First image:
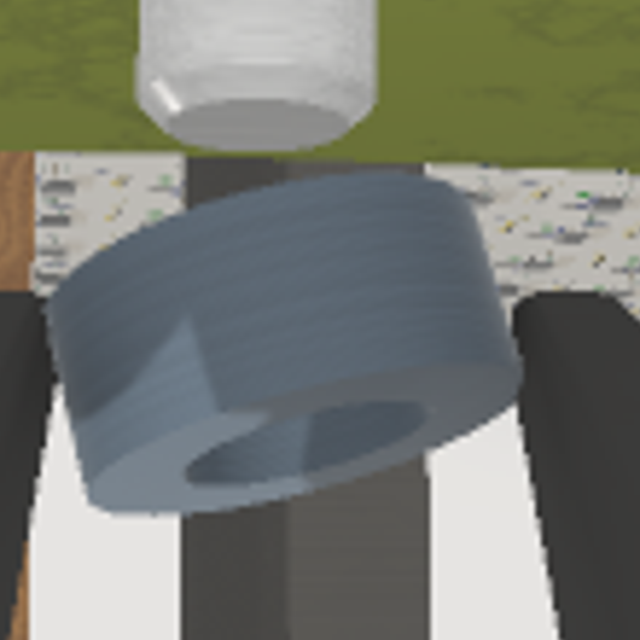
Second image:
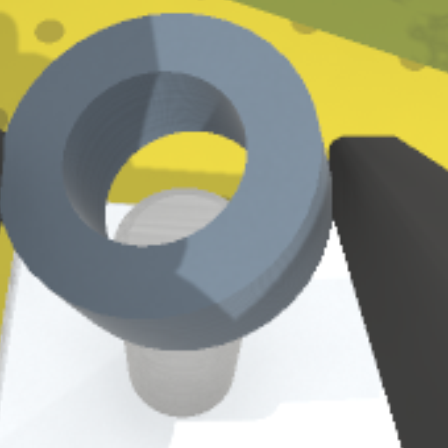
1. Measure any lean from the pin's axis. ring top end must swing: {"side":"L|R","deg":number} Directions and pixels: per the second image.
{"side":"R","deg":14}
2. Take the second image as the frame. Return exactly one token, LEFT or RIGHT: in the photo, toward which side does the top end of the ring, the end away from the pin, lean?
LEFT
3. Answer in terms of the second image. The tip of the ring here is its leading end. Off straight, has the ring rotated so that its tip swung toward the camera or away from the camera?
Away from the camera
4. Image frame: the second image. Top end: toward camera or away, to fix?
away
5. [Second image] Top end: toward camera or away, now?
toward
